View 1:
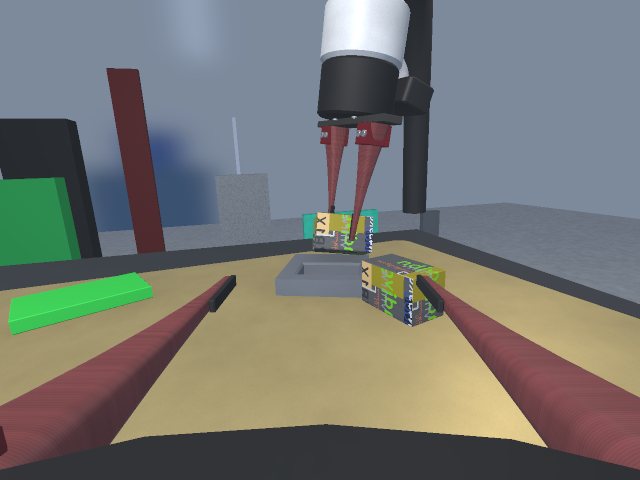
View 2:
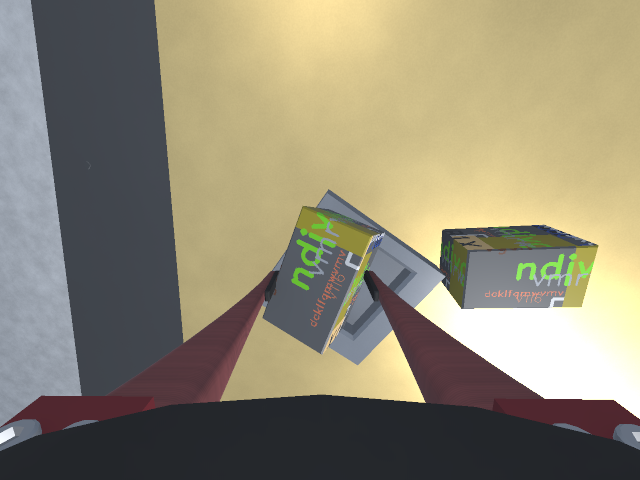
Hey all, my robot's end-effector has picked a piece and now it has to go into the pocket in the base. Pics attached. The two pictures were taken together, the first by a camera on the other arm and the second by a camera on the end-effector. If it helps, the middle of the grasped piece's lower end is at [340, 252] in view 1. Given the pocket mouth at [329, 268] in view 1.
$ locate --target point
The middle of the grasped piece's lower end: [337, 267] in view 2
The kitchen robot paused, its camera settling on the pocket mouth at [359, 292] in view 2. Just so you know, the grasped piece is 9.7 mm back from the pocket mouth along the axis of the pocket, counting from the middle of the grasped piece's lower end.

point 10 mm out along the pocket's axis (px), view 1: [328, 257]
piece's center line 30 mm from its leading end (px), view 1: [342, 222]
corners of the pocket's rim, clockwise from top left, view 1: [303, 262], [359, 263], [358, 274], [296, 273]
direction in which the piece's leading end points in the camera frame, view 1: [-0.06, 0.99, -0.14]
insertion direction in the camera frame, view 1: [0.04, 0.97, 0.22]
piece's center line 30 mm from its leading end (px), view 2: [316, 278]
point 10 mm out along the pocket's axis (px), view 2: [360, 302]
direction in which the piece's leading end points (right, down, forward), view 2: [0.37, -0.07, 0.93]
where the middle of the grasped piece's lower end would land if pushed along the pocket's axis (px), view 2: [337, 260]
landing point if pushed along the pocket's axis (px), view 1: [340, 261]

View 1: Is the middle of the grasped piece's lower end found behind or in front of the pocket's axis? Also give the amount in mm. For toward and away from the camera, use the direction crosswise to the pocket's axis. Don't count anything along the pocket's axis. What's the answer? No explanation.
behind, 20.8 mm

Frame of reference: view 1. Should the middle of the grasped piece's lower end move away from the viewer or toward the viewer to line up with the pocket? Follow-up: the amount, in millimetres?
toward, 20.8 mm

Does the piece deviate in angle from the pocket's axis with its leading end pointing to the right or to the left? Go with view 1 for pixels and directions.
left

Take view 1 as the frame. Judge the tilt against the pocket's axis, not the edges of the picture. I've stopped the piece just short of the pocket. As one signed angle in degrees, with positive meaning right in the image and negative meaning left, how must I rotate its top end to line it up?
-4.6°

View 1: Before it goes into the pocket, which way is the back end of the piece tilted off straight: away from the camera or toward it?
The back end is tilted 21.2° away from the camera.

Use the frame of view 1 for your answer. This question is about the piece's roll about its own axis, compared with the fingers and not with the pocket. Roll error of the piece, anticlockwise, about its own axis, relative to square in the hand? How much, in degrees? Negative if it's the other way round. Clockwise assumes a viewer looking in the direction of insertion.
-22.4

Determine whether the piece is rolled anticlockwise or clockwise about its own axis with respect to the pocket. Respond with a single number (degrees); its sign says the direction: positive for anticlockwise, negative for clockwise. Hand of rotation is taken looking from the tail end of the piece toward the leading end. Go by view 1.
15.7

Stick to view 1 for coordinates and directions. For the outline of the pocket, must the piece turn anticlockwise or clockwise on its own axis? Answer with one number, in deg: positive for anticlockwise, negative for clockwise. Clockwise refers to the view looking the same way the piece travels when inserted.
-15.7

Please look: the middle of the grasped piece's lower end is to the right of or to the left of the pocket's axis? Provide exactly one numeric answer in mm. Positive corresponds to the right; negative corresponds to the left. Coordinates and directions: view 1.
11.6
